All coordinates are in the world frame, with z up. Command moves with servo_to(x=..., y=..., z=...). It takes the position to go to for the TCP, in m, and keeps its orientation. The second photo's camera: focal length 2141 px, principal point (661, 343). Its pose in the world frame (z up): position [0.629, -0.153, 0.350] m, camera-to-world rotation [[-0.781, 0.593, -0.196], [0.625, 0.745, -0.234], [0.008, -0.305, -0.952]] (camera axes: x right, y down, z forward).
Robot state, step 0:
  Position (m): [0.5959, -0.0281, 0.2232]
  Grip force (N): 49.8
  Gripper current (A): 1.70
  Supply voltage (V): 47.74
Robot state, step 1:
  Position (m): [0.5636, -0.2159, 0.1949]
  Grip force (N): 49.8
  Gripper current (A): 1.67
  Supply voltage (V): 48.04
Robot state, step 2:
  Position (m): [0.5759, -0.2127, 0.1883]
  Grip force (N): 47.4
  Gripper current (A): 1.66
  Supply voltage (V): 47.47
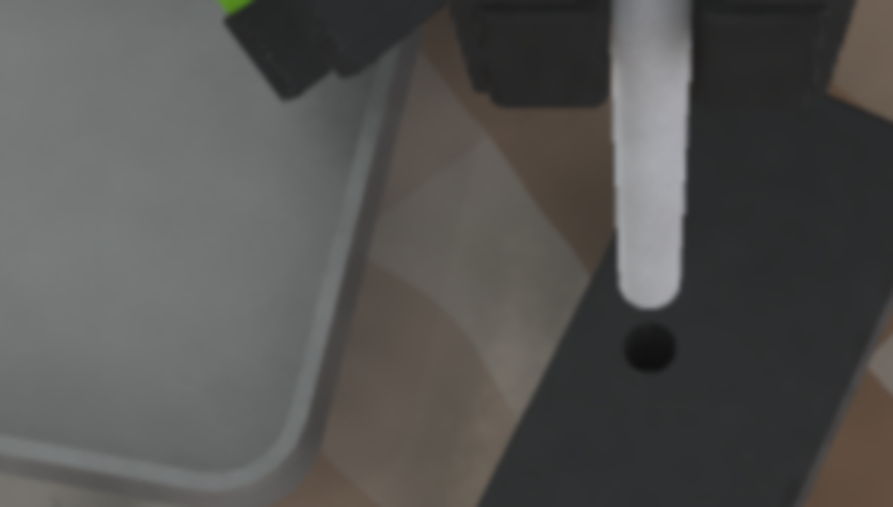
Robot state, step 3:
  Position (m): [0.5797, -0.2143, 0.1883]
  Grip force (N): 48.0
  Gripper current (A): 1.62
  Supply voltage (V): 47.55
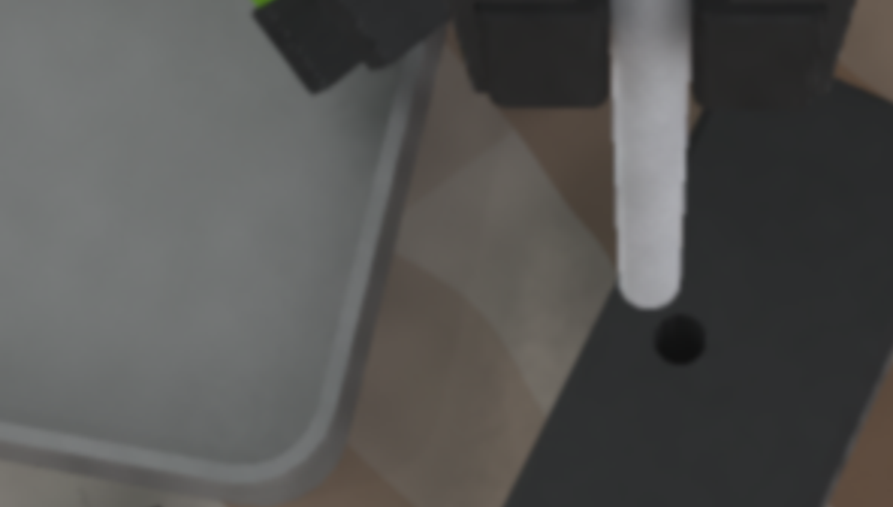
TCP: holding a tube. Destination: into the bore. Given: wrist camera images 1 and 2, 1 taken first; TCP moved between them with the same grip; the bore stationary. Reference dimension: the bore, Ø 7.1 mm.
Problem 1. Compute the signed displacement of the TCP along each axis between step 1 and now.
[0.0161, 0.0016, -0.0066]

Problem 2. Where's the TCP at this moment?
[0.5797, -0.2143, 0.1883]
